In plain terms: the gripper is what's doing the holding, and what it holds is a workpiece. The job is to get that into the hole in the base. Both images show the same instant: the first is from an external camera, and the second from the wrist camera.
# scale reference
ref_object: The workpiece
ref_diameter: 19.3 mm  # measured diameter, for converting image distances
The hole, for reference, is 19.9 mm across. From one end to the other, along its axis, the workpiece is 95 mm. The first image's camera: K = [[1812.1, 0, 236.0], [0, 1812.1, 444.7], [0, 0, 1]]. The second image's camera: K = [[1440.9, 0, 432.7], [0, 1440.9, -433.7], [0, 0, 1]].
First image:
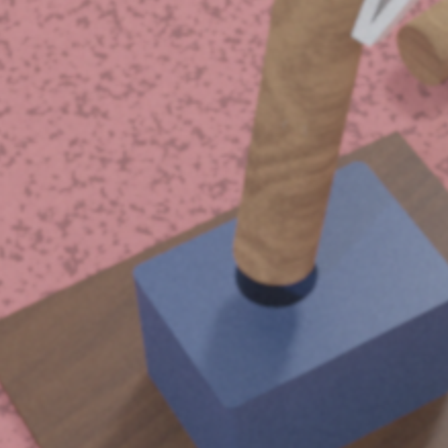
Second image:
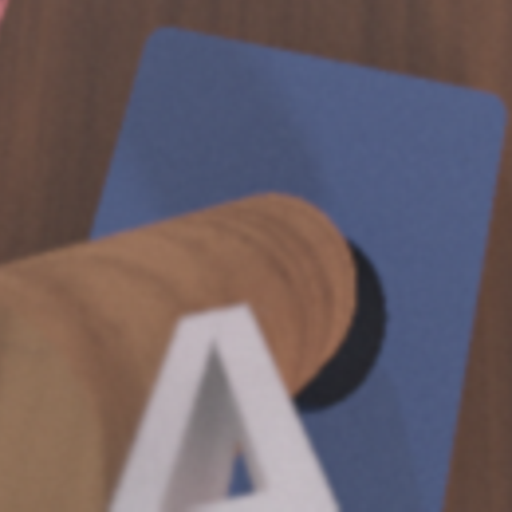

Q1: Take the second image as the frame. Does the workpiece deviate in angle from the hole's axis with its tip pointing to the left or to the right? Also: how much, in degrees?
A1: Right, 4°

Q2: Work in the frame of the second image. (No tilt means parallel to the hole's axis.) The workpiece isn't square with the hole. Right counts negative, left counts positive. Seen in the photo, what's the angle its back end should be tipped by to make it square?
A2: -4°

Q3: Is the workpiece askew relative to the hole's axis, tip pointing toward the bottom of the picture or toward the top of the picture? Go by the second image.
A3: Up

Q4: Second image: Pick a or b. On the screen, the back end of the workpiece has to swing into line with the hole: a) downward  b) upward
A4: b

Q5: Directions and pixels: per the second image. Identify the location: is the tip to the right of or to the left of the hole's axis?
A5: Left

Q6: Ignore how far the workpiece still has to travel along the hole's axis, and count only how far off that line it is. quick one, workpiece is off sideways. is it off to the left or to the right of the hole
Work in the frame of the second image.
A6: to the left

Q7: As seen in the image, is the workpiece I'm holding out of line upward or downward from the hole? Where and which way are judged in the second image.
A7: upward

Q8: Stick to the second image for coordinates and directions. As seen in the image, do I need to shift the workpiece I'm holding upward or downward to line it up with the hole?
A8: downward
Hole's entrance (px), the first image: x=276, y=274
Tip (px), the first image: x=274, y=252
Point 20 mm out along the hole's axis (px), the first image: x=274, y=221
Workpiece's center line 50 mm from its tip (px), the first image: x=304, y=96
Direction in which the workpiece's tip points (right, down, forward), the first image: [-0.11, 0.56, 0.82]
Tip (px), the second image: x=269, y=288
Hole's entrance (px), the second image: x=303, y=317
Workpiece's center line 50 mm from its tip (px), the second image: x=150, y=360
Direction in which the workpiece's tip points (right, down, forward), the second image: [0.08, 0.35, 0.93]
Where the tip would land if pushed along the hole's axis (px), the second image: x=282, y=292
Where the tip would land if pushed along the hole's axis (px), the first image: x=275, y=287

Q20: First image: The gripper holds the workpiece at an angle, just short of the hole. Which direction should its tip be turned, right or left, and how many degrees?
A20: Right, 9 degrees
